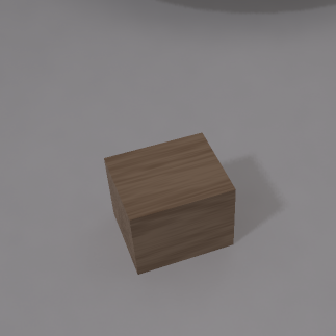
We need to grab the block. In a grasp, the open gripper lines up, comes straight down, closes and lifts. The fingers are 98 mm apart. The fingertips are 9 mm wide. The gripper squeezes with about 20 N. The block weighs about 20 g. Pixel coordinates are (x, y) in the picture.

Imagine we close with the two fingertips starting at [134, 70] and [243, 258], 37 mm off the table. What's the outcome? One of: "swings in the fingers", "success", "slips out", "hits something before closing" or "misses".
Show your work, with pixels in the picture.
Way in: clear.
Between the pads: nothing. They close 8 mm short of it.
Answer: misses
